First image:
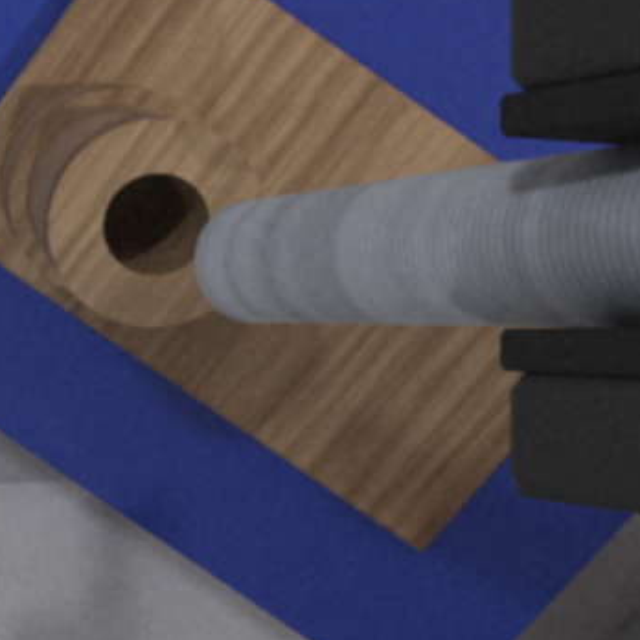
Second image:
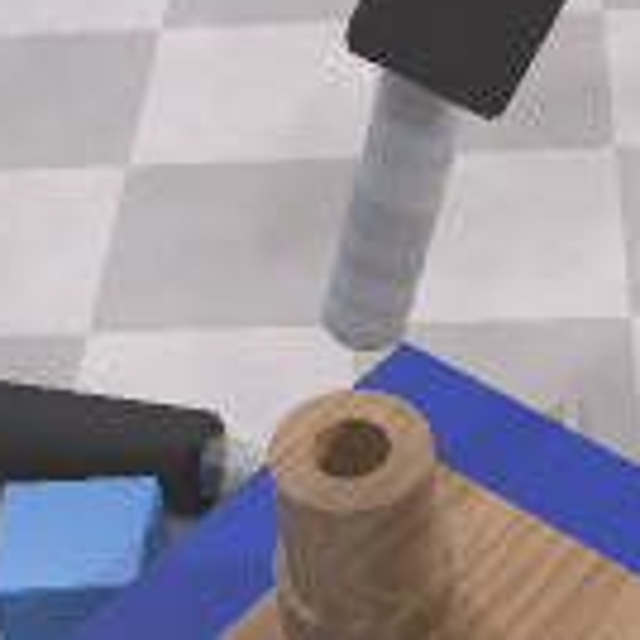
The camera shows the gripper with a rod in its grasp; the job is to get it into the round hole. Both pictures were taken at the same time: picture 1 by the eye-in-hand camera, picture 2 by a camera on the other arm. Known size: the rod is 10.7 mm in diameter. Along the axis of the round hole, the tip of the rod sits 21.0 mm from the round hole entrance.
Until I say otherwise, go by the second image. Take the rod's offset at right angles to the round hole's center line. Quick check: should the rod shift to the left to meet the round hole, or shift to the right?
It should shift to the left.
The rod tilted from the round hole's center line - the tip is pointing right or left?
left
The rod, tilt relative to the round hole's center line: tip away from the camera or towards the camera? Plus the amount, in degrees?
towards, 9°
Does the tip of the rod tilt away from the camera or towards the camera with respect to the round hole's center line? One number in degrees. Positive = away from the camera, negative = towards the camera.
-9
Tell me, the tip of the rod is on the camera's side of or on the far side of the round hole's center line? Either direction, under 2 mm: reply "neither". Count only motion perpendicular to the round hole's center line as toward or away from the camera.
neither
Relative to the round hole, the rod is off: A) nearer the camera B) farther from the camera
A
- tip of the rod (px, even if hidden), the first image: (241, 262)
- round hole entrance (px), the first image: (156, 224)
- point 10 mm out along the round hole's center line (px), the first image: (176, 240)
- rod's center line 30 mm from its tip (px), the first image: (493, 245)
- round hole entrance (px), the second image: (350, 448)
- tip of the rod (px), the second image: (360, 333)
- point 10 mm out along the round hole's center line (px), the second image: (342, 395)
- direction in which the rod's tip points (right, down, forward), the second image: [-0.24, 0.84, 0.49]
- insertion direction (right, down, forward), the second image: [0.06, 0.75, 0.66]
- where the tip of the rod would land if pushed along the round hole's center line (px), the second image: (374, 449)
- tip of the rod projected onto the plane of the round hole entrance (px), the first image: (188, 225)
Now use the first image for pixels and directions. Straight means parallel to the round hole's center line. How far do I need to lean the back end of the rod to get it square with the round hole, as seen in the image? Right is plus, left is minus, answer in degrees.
-16°
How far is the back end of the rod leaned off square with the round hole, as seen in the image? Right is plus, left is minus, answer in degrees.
16°
